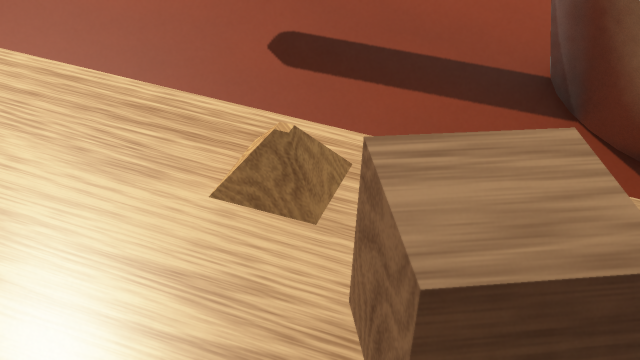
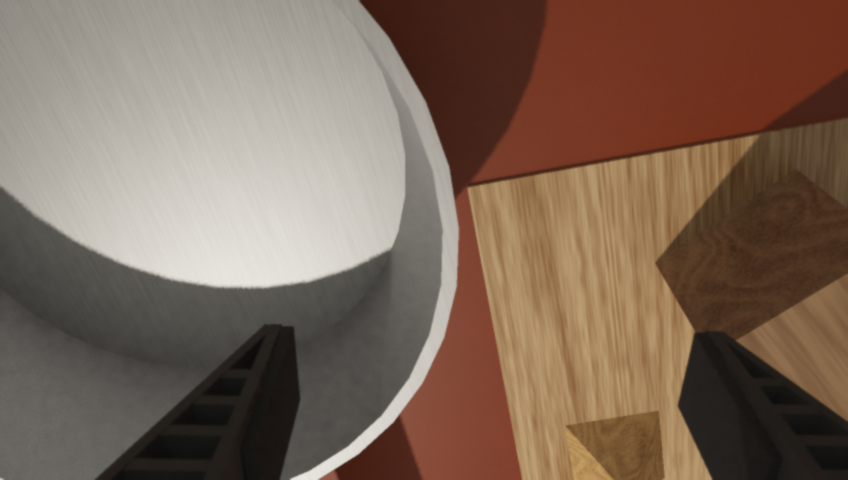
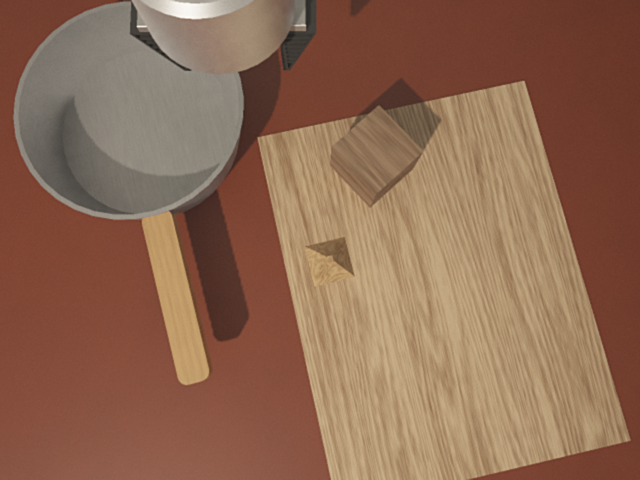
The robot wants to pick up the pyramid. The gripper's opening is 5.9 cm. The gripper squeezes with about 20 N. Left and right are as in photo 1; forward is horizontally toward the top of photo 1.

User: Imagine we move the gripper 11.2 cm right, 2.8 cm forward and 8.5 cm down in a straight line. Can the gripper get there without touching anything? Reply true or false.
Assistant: false
